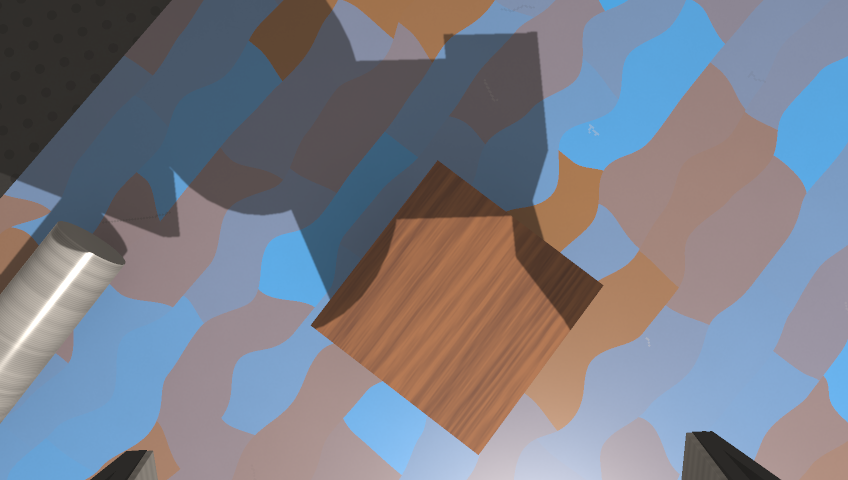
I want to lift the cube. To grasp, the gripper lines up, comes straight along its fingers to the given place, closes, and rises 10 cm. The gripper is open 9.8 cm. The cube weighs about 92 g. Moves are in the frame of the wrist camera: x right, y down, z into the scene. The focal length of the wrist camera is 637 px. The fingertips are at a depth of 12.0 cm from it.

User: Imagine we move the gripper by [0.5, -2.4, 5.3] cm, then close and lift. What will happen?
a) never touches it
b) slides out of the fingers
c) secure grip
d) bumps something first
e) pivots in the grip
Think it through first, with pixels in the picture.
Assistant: Open fingertips: [261, 324] and [622, 313]
Their height above the table: 4.3 cm
Way in: clear.
The fingers overlap it by 1.4 cm from their tips.
Width at the pads: 7.2 cm
Once gripped, the pads press on it about 15° from head-on.
Weight: about 92 g
Center of mass: [451, 302]
The pads can hold that.
Answer: c
